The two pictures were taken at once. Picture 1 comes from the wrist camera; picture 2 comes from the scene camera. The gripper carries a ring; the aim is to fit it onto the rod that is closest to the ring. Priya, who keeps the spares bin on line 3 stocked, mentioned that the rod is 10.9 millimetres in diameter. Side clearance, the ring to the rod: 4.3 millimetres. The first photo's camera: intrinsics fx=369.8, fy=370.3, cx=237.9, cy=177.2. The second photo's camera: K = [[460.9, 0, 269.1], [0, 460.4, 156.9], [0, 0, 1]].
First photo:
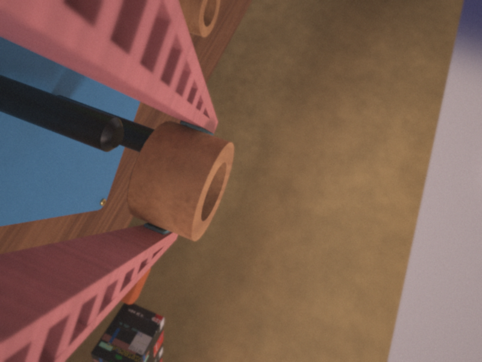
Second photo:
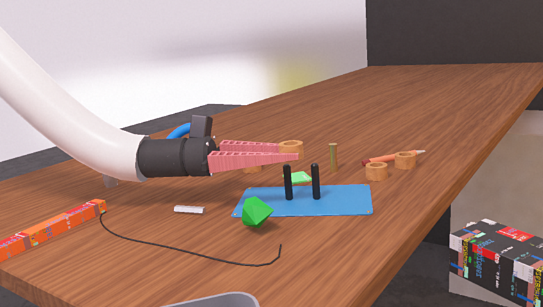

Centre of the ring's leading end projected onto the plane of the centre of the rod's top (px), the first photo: (124, 157)
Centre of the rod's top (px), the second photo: (286, 164)
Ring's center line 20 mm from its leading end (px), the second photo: (290, 143)
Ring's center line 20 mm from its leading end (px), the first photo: (212, 191)
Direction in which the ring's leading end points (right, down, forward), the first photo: [-0.93, -0.34, 0.15]
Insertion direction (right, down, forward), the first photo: [-0.93, -0.34, 0.15]
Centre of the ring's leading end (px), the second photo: (291, 158)
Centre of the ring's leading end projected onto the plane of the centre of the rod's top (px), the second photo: (292, 165)
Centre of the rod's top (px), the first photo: (117, 137)
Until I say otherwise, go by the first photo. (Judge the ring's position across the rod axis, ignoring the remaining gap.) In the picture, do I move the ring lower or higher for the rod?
Move it higher in the picture.
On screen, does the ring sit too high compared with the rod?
No
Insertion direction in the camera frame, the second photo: [0.09, 0.95, 0.28]
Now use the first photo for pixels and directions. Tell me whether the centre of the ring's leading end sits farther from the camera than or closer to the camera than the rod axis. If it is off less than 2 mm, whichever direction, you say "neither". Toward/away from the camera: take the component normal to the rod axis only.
Farther
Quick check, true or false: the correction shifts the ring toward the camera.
True
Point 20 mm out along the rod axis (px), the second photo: (285, 150)
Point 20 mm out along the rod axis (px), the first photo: (178, 159)
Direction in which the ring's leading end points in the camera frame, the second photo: [0.09, 0.96, 0.28]
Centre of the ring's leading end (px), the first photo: (155, 169)
